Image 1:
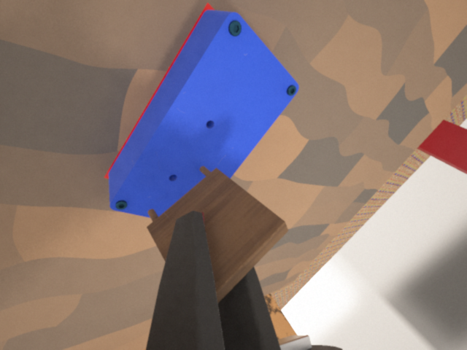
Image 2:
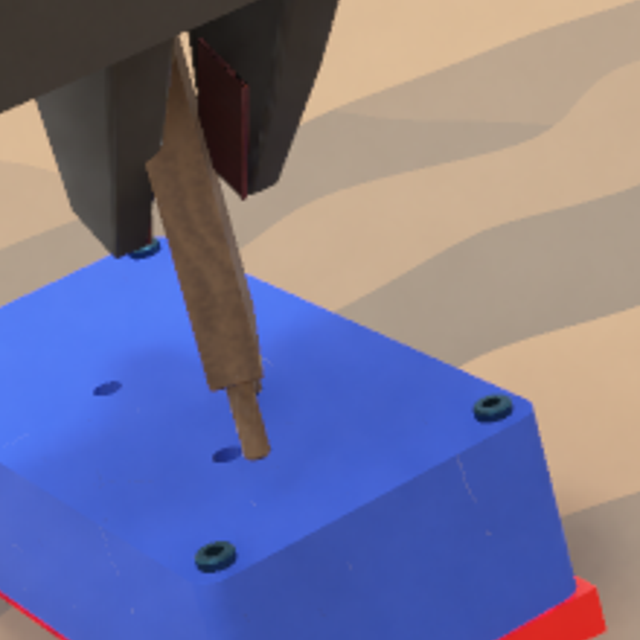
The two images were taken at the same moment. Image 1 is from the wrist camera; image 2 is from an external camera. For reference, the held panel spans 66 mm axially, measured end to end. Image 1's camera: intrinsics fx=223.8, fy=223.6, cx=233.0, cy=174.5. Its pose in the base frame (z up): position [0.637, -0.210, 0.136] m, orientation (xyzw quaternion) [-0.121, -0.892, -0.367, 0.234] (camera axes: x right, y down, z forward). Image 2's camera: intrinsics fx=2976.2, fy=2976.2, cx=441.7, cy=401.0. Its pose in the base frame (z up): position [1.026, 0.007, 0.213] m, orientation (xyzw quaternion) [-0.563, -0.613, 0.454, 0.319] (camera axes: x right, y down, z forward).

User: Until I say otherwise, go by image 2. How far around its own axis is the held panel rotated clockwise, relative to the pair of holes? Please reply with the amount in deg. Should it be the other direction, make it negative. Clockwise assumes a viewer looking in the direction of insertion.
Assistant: 27

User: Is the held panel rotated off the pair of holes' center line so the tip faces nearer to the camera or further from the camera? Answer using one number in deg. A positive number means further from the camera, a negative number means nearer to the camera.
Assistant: -12

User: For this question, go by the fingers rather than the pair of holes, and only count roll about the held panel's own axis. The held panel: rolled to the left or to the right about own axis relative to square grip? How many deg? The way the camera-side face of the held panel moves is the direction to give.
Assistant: left, 26 deg

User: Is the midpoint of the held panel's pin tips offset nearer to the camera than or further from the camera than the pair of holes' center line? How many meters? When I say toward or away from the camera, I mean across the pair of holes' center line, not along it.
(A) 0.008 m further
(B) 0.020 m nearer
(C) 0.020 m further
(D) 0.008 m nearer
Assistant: B

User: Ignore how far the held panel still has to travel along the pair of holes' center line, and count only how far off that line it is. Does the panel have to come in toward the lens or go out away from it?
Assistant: out
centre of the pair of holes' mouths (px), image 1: x=190, y=152
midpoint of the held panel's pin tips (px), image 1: x=177, y=189
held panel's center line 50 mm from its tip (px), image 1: x=223, y=242
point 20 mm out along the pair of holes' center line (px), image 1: x=202, y=171
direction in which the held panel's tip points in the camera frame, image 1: [-0.59, -0.44, 0.68]
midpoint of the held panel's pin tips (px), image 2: x=254, y=424
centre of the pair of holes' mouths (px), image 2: x=165, y=420
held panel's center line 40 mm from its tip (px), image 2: x=184, y=172
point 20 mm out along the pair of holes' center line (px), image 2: x=131, y=308
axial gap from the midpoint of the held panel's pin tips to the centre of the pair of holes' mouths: 0.004 m
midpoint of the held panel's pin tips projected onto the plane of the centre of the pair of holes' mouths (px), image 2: x=262, y=450
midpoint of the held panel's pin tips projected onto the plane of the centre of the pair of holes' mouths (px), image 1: x=175, y=184

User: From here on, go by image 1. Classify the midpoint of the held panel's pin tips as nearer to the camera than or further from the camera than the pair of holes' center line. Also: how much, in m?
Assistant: further, 0.017 m

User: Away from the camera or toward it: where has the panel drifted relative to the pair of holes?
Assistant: Away from it

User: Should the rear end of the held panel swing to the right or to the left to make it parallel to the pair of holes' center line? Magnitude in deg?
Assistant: left, 12 deg

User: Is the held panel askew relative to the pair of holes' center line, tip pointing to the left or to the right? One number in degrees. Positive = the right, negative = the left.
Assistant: -12
